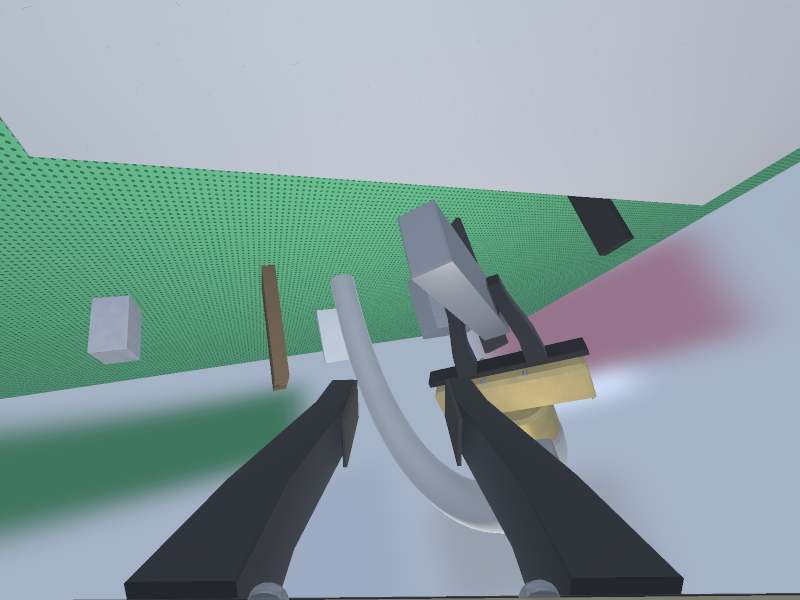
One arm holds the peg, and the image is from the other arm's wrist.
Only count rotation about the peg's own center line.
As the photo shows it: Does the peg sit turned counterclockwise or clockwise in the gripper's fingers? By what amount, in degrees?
Counterclockwise, 4 degrees
